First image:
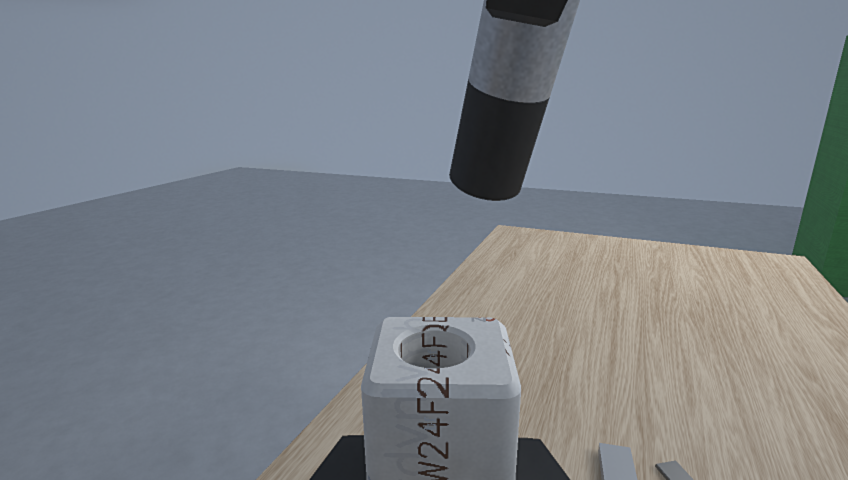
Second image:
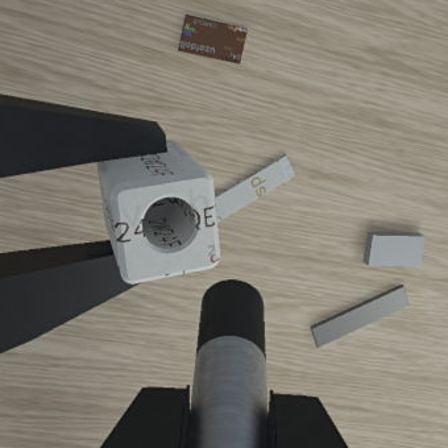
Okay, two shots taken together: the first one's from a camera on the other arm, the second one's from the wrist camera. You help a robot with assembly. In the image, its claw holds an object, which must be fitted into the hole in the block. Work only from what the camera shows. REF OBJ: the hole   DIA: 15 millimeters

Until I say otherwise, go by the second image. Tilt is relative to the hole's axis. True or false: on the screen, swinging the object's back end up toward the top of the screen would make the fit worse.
False
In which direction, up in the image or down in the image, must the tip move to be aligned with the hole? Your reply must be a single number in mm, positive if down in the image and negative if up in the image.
-9
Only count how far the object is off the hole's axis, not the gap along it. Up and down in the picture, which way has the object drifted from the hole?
Down
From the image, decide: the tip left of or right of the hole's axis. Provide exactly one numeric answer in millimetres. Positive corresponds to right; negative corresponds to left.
8
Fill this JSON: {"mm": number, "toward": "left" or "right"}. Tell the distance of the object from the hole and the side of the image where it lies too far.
{"mm": 8, "toward": "right"}
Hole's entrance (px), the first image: (434, 344)
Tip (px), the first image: (484, 181)
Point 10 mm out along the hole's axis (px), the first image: (434, 300)
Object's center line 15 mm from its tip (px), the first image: (503, 109)
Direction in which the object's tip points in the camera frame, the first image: [-0.14, 0.78, 0.61]
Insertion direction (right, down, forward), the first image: [0.01, 0.95, 0.32]
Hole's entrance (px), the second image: (170, 224)
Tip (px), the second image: (232, 304)
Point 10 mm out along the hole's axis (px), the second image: (177, 236)
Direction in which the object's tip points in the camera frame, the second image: [0.06, -0.37, 0.93]
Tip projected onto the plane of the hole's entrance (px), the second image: (198, 253)
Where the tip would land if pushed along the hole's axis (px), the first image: (480, 328)
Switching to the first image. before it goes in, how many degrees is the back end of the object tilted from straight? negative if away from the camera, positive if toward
+19°
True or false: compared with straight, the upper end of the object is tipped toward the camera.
True
